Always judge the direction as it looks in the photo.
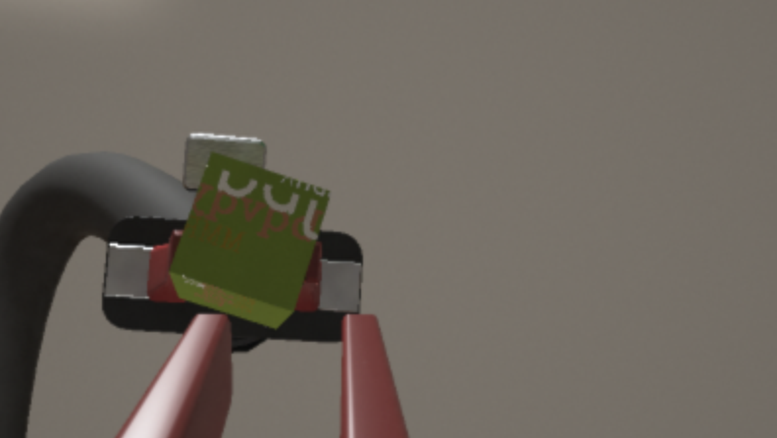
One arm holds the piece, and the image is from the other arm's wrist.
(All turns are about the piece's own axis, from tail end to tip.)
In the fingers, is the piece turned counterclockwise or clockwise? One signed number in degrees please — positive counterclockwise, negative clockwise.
-14
